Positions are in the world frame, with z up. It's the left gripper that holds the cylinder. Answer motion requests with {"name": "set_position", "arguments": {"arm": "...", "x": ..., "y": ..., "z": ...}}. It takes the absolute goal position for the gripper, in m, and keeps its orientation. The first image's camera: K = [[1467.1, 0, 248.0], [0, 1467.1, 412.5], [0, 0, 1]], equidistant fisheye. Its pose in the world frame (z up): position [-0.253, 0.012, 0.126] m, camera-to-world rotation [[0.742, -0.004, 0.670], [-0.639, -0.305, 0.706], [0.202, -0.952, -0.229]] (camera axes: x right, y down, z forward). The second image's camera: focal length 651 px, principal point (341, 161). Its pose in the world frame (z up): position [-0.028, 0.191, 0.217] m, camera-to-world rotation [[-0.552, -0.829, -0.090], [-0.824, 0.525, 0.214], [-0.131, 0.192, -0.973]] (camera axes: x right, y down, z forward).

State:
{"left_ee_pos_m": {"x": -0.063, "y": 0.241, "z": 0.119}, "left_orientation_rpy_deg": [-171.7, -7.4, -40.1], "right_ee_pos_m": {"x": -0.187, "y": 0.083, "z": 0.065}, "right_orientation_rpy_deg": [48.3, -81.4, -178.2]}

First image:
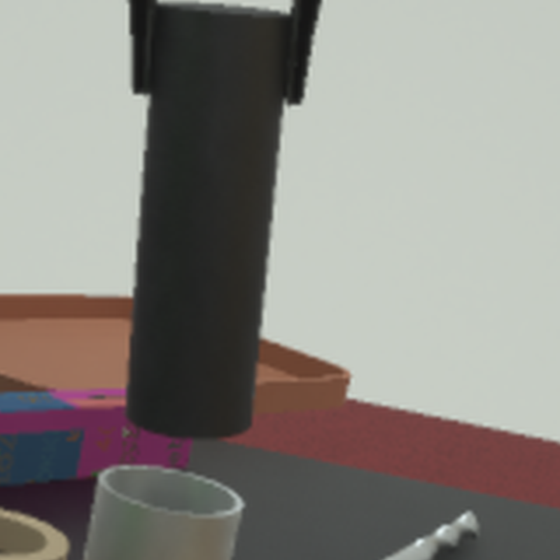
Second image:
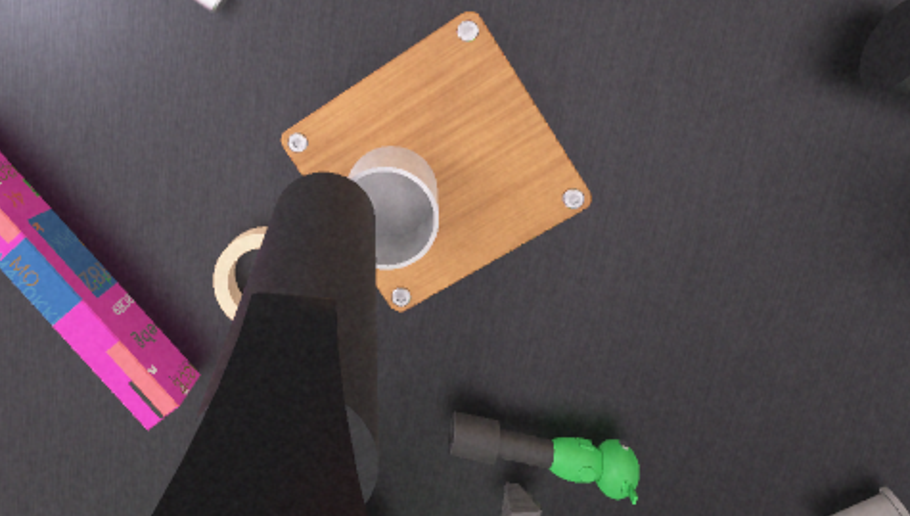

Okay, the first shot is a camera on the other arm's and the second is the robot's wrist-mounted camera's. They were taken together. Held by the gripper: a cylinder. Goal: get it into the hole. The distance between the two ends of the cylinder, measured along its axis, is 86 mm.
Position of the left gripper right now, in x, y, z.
{"x": -0.063, "y": 0.241, "z": 0.119}
